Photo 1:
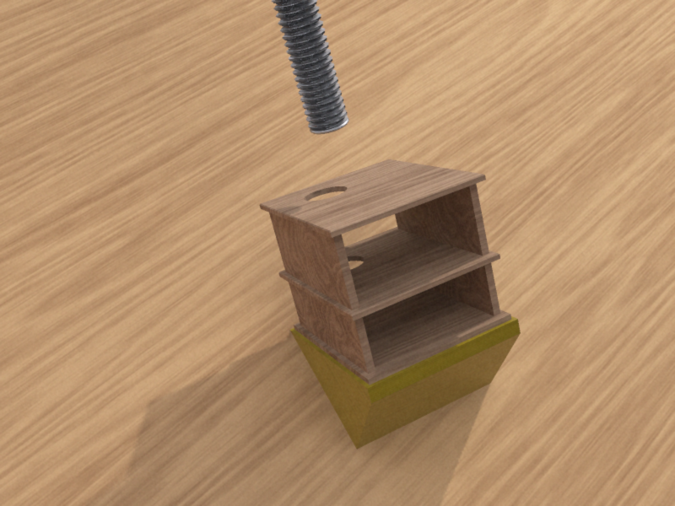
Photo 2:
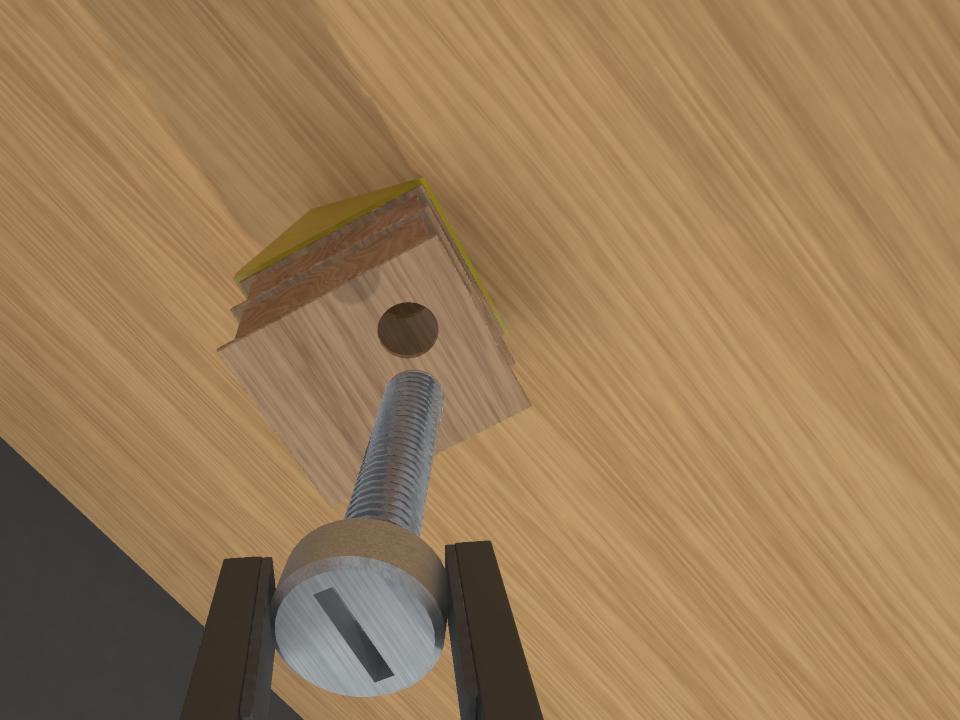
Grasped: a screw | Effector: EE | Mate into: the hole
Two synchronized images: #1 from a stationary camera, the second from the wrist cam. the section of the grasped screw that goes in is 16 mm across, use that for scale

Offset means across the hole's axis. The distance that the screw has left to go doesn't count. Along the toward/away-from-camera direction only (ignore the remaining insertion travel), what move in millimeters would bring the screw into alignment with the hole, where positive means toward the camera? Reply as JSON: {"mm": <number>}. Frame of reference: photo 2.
{"mm": 7.8}

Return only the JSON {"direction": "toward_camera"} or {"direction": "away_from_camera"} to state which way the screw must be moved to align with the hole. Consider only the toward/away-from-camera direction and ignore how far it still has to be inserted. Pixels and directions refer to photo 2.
{"direction": "toward_camera"}

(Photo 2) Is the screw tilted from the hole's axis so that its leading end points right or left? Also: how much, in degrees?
10° right

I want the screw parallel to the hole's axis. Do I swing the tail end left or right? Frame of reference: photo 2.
right

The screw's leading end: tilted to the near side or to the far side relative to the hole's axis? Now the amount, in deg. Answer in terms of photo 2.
2° to the far side

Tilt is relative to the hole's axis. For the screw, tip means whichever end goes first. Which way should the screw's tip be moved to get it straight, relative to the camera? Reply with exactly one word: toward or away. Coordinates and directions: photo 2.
toward
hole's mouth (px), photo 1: (325, 193)
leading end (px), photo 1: (329, 126)
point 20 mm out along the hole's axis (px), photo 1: (312, 144)
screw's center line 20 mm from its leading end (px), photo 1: (315, 76)
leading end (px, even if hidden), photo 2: (415, 395)
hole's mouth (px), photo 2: (408, 330)
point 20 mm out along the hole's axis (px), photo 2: (412, 360)
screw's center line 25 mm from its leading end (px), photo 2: (403, 442)
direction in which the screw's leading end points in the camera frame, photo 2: [0.05, -0.40, 0.92]
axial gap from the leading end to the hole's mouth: 25.0 mm
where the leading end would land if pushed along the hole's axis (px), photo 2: (409, 355)
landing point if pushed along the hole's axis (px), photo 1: (344, 188)
